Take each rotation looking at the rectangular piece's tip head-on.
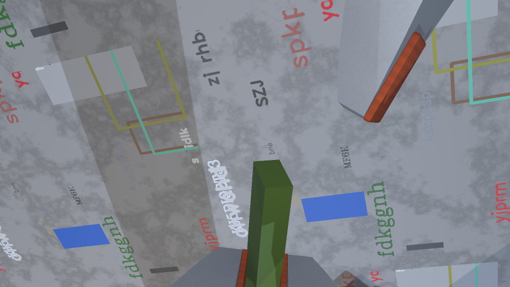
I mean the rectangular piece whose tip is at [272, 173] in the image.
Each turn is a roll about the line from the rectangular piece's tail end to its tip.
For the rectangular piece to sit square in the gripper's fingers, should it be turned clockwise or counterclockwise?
Clockwise
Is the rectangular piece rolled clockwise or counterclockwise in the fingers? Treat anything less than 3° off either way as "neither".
Counterclockwise
